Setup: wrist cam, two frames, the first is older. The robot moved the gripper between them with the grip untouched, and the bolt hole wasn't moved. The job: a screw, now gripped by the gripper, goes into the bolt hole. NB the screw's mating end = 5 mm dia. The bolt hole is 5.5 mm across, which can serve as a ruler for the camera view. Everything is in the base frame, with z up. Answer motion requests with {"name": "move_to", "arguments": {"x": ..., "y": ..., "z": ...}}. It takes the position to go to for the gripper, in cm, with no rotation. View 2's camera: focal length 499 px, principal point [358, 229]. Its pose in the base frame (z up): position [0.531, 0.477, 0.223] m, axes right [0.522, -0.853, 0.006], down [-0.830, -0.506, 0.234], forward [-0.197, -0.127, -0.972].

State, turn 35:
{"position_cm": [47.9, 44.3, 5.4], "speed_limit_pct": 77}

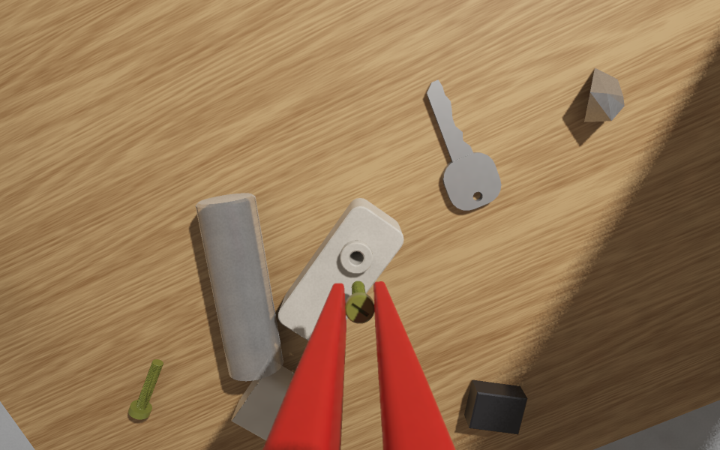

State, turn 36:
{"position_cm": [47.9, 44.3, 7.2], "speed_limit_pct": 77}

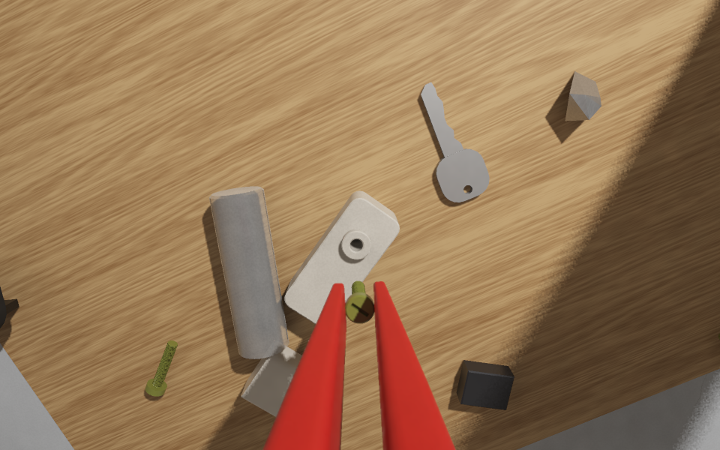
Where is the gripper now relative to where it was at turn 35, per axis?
[0.0, 0.0, 1.8]
